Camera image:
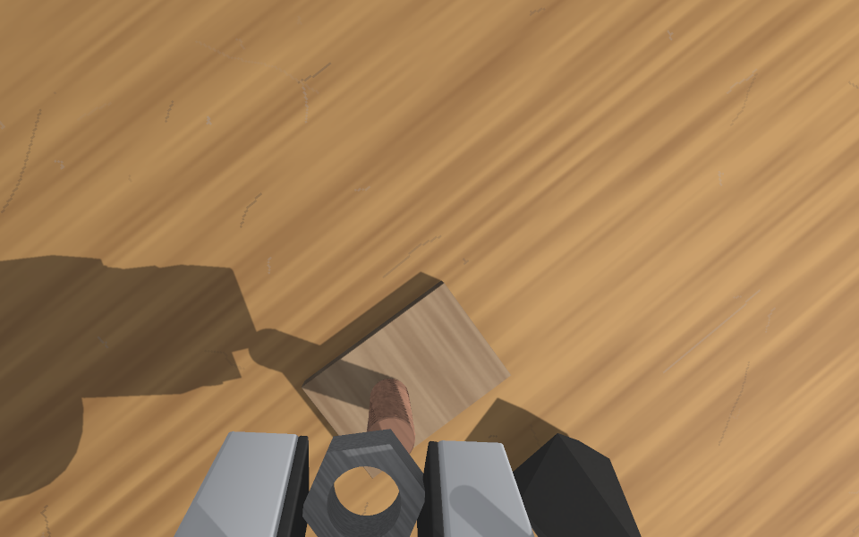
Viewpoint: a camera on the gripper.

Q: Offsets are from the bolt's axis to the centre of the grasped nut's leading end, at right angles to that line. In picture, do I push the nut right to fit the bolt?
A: Yes
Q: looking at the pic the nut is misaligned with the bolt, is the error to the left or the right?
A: to the left
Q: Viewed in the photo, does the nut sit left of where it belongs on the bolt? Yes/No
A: Yes
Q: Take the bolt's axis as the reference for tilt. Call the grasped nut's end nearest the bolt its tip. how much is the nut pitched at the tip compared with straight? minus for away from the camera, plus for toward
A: -6°
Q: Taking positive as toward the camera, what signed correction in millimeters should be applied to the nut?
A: -1 mm
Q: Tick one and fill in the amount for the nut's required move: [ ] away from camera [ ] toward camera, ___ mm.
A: Away from camera, 1 mm
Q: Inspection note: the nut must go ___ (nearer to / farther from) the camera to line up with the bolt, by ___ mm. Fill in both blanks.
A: Farther from, 1 mm
